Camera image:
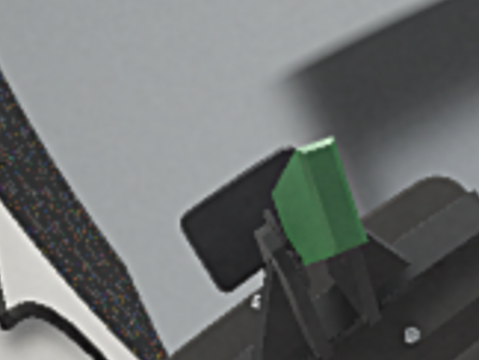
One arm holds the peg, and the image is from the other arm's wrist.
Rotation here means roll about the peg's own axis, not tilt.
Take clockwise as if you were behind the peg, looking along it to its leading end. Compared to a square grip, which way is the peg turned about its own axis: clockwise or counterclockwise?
Counterclockwise
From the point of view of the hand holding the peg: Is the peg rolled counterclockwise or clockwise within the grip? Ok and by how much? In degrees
12° counterclockwise
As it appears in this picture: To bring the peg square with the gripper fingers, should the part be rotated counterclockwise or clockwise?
Counterclockwise
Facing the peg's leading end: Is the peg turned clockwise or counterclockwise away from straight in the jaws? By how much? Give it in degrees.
12° clockwise
